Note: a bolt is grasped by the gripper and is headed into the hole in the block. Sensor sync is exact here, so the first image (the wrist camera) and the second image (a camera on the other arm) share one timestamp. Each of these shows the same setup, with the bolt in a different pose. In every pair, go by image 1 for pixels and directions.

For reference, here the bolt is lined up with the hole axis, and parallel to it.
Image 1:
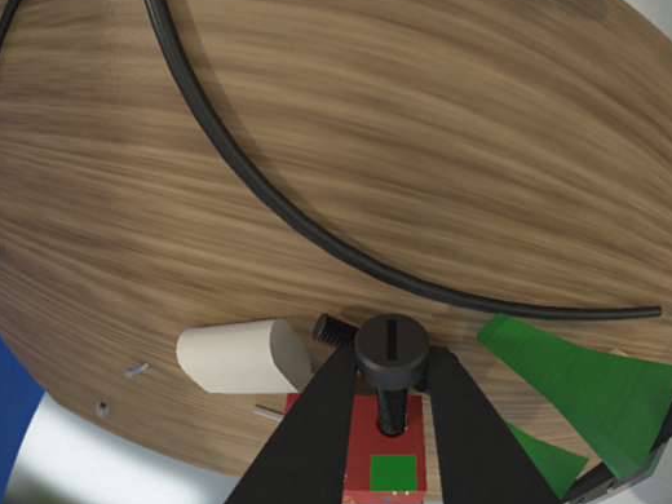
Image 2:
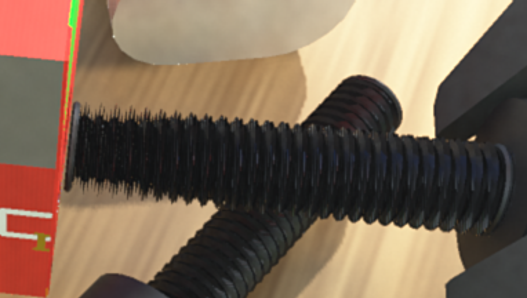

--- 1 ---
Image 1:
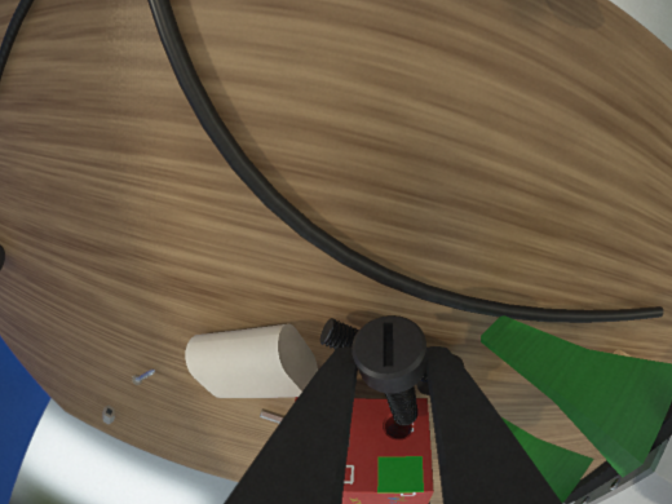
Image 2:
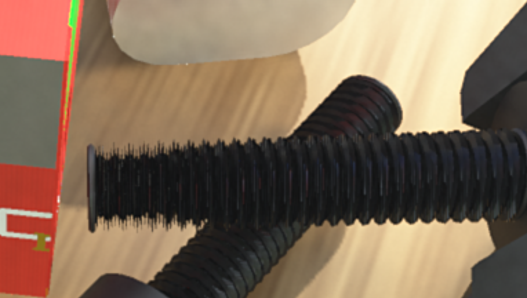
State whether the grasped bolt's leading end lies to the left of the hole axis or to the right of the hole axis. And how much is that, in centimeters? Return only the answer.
0.30 cm right

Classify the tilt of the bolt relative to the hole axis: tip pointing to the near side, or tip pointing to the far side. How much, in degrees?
6° to the far side

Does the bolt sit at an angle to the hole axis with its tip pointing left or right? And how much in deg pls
5° right
